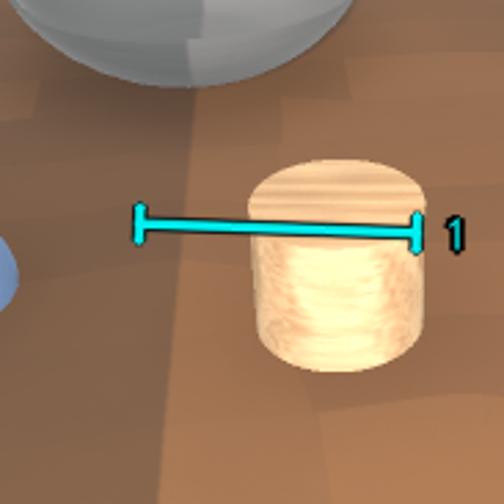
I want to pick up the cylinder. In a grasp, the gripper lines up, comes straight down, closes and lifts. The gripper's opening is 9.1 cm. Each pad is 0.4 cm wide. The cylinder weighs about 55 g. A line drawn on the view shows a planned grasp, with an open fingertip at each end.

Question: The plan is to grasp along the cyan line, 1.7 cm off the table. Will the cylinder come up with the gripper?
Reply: No
